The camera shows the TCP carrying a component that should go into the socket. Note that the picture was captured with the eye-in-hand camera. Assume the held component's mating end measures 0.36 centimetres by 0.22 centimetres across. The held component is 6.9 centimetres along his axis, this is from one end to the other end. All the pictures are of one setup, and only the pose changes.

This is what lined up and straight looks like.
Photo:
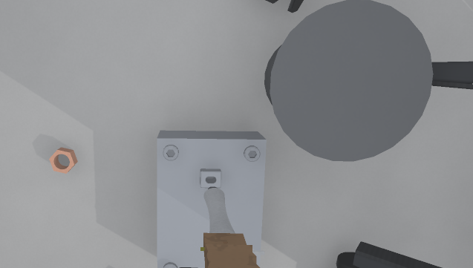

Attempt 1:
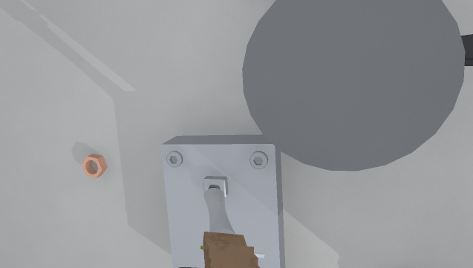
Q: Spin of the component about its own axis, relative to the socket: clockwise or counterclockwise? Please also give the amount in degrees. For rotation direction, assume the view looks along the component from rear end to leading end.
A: 10° clockwise
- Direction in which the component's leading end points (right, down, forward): [0.02, -0.18, 0.98]

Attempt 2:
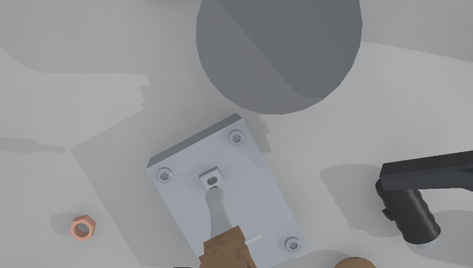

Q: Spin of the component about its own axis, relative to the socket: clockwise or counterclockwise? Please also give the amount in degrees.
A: 0°
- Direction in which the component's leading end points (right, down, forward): [0.02, -0.18, 0.98]

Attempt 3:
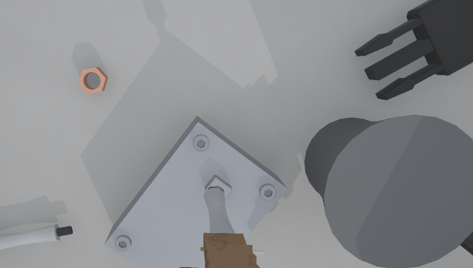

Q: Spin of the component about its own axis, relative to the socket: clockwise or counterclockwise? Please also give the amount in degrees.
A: 36° counterclockwise
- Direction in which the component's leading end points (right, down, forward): [0.02, -0.18, 0.98]

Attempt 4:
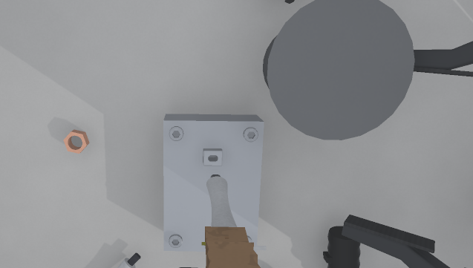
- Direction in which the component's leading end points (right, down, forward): [0.03, -0.25, 0.97]
